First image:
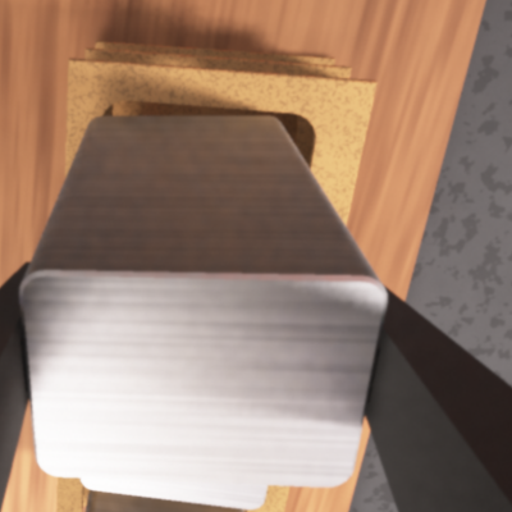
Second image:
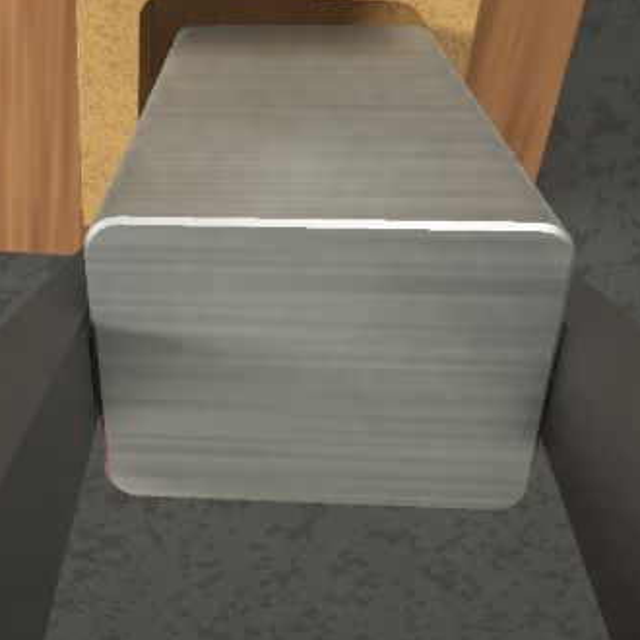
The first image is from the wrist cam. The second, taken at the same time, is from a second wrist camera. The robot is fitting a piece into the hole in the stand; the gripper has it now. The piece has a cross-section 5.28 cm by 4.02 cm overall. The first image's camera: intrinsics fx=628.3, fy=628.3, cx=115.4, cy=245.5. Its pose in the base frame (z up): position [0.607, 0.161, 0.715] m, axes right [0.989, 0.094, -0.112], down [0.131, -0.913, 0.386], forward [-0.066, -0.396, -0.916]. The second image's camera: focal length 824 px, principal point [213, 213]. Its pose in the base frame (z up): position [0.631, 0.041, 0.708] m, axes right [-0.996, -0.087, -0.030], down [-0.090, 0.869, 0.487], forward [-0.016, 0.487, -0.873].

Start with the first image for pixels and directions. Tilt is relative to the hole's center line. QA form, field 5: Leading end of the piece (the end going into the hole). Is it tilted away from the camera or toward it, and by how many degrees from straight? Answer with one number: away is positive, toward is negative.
-3°

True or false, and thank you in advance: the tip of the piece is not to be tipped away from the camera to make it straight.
False

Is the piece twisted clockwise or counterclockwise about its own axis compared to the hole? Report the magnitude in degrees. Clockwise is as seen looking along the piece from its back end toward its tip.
counterclockwise, 4°

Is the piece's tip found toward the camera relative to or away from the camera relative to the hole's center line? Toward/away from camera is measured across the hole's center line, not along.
toward

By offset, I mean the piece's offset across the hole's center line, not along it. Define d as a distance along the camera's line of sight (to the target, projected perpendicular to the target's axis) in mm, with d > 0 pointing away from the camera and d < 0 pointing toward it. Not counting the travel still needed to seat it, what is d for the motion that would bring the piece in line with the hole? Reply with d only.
2

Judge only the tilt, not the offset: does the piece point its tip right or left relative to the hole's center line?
left

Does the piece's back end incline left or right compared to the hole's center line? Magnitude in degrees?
right, 2°
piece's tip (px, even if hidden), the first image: [182, 185]
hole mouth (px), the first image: [199, 188]
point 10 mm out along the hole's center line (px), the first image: [200, 200]
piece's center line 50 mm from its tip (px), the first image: [187, 268]
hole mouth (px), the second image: [275, 103]
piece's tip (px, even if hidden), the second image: [300, 118]
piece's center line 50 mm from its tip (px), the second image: [308, 224]
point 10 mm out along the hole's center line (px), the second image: [277, 121]
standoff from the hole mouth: 0.4 cm
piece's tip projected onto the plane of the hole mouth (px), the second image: [299, 112]
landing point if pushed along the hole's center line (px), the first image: [182, 181]
